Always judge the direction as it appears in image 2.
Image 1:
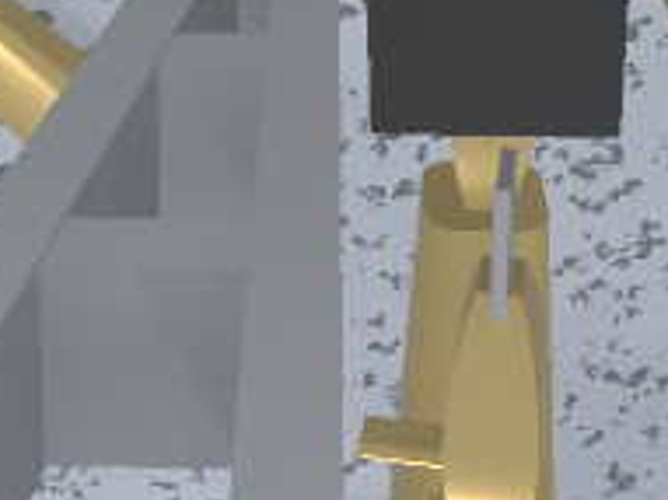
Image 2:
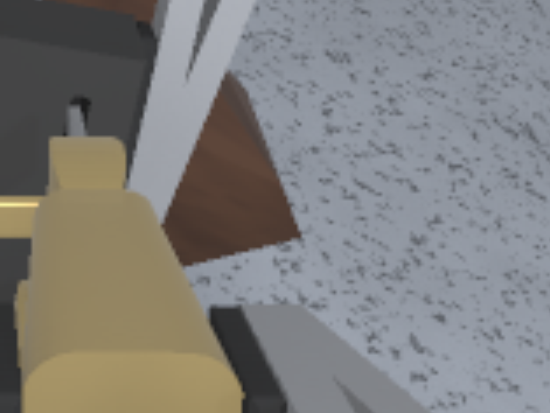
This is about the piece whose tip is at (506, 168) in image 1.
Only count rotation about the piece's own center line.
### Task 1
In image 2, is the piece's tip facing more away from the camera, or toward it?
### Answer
Away
